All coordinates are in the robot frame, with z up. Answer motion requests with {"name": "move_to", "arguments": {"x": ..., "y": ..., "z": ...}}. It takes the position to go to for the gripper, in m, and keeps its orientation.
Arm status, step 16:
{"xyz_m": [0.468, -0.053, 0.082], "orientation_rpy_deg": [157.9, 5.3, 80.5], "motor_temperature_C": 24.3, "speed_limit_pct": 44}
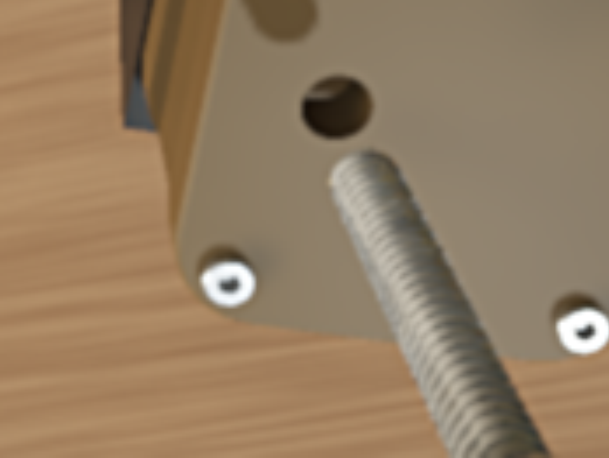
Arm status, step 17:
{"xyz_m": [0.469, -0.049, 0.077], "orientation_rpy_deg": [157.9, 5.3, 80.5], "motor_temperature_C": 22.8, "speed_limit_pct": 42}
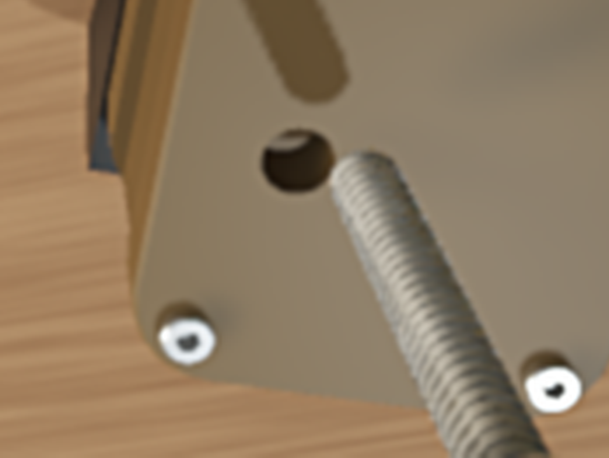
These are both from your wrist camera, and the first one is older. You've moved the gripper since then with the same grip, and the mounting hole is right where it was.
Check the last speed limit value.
42%

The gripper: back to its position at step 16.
{"name": "move_to", "arguments": {"x": 0.468, "y": -0.053, "z": 0.082}}
